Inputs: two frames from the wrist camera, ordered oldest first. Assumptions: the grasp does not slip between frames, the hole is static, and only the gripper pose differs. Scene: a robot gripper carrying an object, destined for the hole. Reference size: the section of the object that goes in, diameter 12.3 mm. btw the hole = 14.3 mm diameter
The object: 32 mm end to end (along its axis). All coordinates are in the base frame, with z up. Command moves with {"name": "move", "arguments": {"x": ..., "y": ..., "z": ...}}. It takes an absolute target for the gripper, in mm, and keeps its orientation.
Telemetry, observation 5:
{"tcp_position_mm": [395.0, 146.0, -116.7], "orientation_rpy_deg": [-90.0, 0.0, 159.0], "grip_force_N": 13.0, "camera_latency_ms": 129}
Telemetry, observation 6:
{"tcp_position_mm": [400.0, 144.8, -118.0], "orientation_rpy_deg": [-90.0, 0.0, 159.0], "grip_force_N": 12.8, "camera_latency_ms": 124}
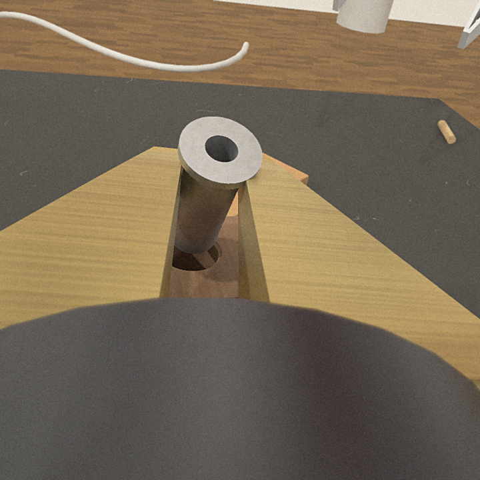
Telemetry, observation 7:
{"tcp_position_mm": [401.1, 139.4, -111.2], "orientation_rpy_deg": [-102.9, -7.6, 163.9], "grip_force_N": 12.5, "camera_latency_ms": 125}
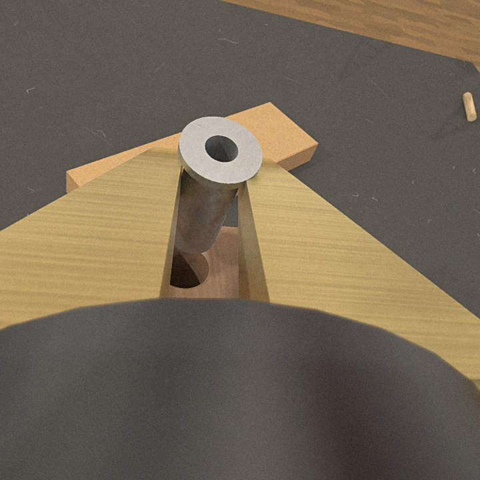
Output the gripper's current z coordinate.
-111.2 mm
